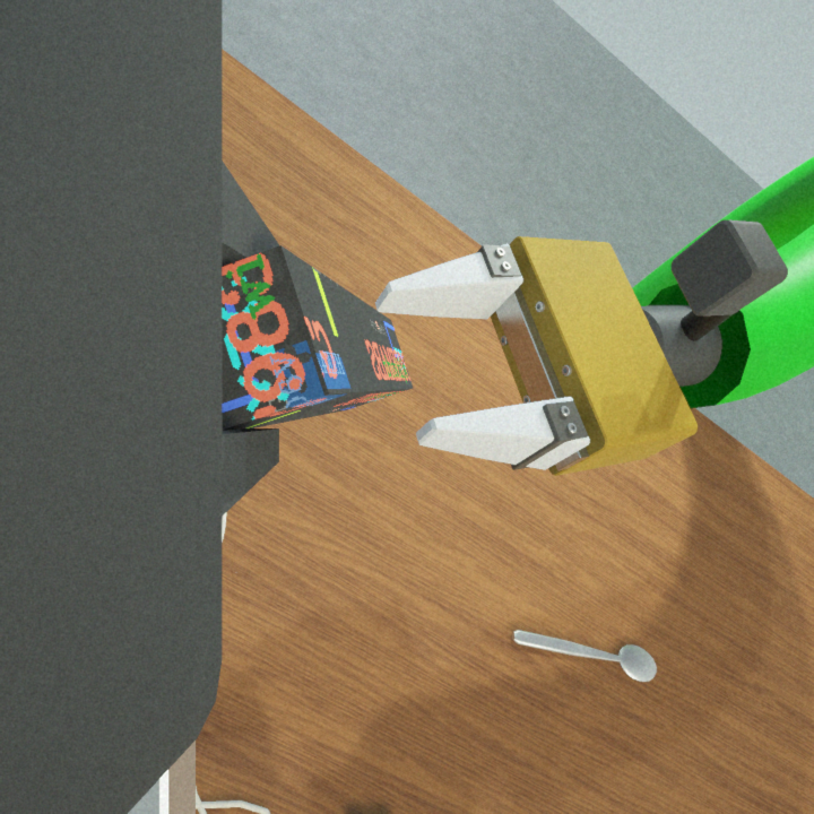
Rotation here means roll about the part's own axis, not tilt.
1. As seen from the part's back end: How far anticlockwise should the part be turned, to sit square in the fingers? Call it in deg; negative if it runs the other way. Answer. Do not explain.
-18
